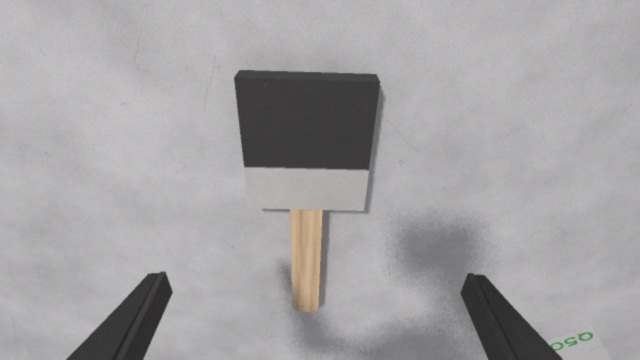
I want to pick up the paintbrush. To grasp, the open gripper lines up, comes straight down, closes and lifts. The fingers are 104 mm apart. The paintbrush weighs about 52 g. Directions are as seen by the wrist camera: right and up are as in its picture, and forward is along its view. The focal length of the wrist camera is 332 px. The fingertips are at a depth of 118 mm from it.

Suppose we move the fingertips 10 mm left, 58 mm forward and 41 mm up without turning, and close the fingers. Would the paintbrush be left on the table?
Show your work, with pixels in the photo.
Open fingertips: (200, 171) and (397, 172)
Their height above the table: 7 mm
Way in: clear.
The fingers overlap it by 6 mm from their tips.
Width at the pads: 63 mm
Once gripped, the pads press on it head-on.
Weight: about 52 g
Center of mass: (306, 189), 14 mm horizontally from the middle of where it's gripped
The pads can hold that.
Answer: No
